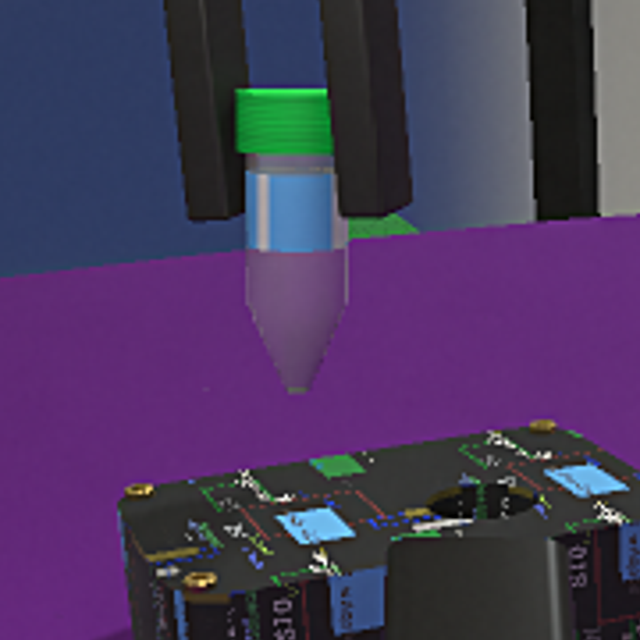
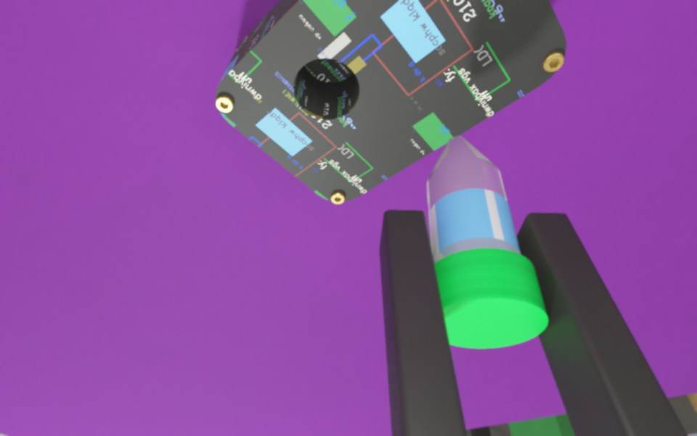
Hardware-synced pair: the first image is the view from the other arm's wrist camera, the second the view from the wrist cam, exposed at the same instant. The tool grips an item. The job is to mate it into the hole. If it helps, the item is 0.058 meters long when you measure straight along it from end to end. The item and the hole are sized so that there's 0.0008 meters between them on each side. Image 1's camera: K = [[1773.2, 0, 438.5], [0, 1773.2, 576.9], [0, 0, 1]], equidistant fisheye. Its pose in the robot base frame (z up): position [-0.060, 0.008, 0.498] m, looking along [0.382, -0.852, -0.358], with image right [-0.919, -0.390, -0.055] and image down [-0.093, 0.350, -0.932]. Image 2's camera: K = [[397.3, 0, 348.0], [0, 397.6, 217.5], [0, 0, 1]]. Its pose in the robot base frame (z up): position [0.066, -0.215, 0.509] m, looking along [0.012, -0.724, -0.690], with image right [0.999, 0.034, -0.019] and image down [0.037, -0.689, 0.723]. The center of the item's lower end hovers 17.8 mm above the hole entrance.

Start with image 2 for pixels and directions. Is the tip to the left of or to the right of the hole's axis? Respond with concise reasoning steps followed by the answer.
Tip at (456, 142), hole at (326, 90)
Gap along the axis ≈ 17.8 mm
Pushed straight in, it lands at (447, 109)
Its miss has a component of 118.3 px to the right
Scale that way ≈ 3.15 px/mm
Offset = 118.3 / 3.15 = 37.6 mm
Final answer: right
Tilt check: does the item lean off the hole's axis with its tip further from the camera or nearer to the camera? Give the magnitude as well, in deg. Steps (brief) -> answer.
Tip at (456, 142)
50 mm back along its center line: (480, 293)
If it were straight, that would be at (497, 284)
The difference has a component of 8.1 px further from the camera
At about 2.68 px/mm, that's 8.1 / 2.68 = 3.0 mm
Its back end leans asin(3.0 / 50) = 3° that way, so its tip points nearer to the camera
Final answer: nearer, 3°
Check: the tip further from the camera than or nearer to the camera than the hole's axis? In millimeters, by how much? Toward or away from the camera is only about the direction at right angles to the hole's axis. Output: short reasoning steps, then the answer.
Image 2: tip at (456, 142), hole at (326, 90)
Image 1: tip at (297, 390), hole at (481, 501)
Let g be the gap along the axis, d the offset away from image 2's camera, and s the offset to the right in image 2
s ≈ 37.6 mm
In image 2 it looks 9.2 mm out along the axis: 0.48 g + 0.84 d - 0.26 s = 9.2
In image 1 it looks 23.2 mm out along the axis: 0.95 g + 0.31 d + 0.06 s = 23.2
Solving: g = 18.0 mm, d = 12.3 mm
Final answer: further, 12.3 mm
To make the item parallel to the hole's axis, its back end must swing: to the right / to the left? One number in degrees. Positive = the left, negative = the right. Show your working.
Tip at (456, 142)
50 mm back along its center line: (480, 293)
If it were straight, that would be at (497, 284)
The difference has a component of 14.9 px to the left
At about 4.9 px/mm, that's 14.9 / 4.9 = 3.0 mm
Its back end leans asin(3.0 / 50) = 3° that way, so its tip points to the right
Final answer: -3
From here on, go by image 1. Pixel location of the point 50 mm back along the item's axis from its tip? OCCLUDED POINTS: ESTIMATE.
(297, 130)
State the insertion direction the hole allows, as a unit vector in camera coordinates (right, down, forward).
[0.05, 0.93, 0.36]
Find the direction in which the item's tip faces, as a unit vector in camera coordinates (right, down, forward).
[-0.02, 0.95, 0.31]
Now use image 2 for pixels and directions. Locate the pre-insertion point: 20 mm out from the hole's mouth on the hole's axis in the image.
(322, 126)
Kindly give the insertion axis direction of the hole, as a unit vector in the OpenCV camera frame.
[0.02, -0.72, 0.69]
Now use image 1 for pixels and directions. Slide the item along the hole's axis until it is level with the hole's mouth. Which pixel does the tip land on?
(304, 478)
